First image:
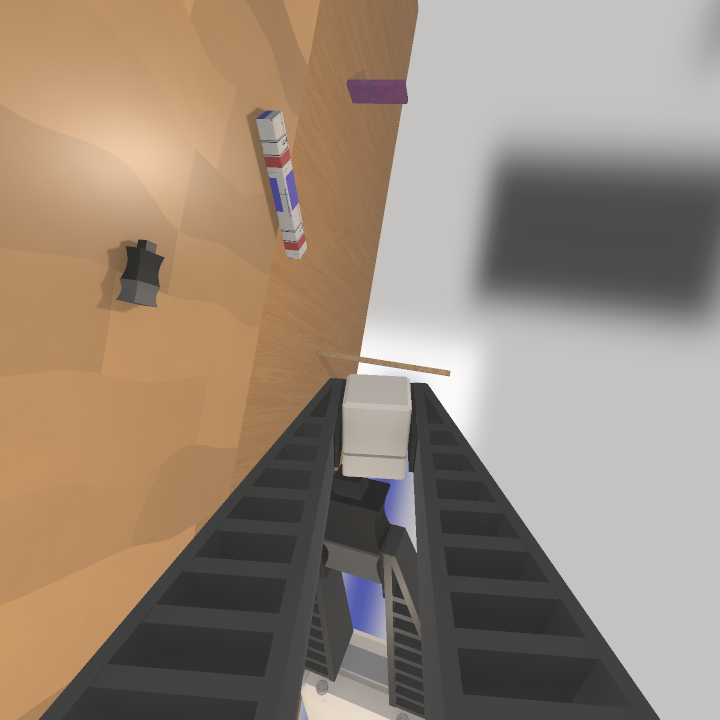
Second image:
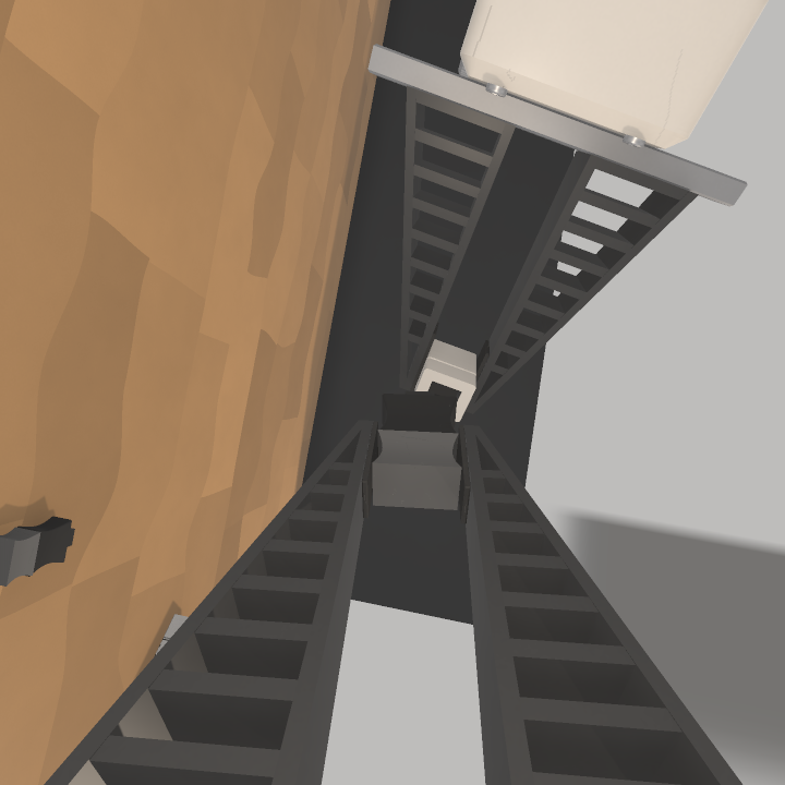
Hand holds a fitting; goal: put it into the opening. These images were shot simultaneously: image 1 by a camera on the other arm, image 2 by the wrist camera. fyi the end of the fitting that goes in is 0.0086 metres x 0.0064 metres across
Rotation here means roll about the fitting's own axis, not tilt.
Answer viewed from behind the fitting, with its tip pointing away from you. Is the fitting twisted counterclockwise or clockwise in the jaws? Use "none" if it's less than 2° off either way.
none

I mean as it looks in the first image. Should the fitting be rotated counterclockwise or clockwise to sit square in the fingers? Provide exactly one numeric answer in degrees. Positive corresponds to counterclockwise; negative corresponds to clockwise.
0

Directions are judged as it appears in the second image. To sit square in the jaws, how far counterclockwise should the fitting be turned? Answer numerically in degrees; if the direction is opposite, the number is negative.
0
